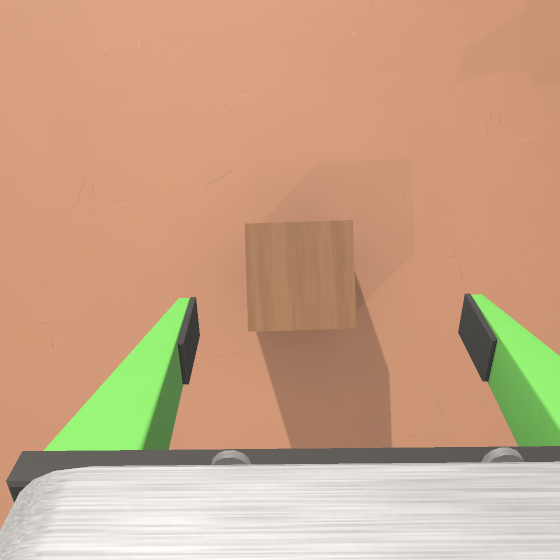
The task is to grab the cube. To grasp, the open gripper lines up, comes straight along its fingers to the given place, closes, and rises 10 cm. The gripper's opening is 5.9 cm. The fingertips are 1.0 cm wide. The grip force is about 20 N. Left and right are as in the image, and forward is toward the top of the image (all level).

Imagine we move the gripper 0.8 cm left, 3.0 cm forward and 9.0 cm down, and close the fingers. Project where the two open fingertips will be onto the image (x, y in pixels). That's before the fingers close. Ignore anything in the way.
(214, 228) and (365, 226)

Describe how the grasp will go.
It's held firmly, and lifts cleanly.

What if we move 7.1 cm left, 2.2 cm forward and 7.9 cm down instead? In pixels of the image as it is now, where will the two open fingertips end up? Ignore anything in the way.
(40, 247) and (199, 245)

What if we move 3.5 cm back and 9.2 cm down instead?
(234, 395) and (385, 393)

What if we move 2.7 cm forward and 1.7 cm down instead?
(208, 209) and (439, 206)

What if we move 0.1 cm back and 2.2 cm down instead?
(211, 317) and (433, 315)

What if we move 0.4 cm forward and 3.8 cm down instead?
(218, 296) and (419, 293)
